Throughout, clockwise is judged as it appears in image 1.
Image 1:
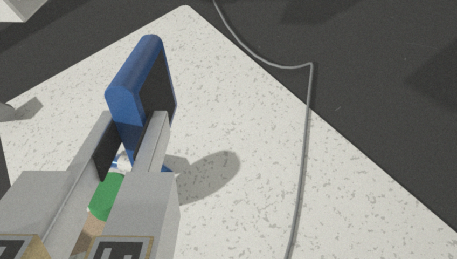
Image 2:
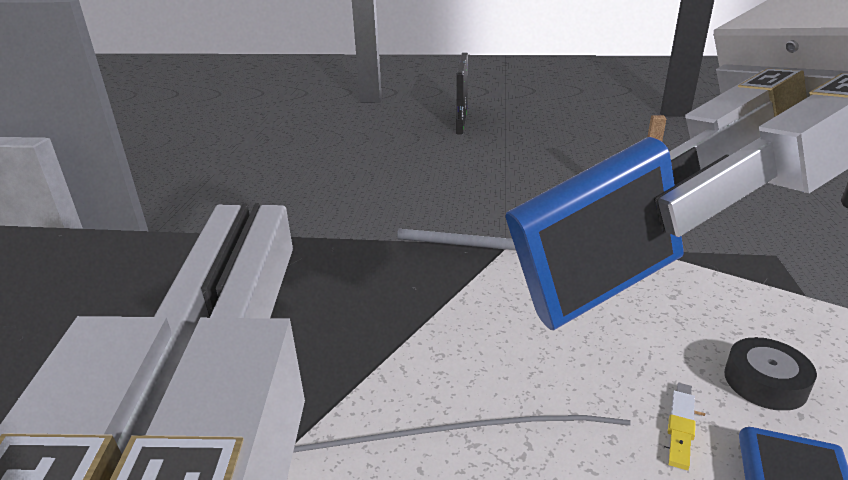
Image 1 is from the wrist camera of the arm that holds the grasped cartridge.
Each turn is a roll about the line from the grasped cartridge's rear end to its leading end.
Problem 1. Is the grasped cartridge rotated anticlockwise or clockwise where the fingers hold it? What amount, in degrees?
6 degrees anticlockwise
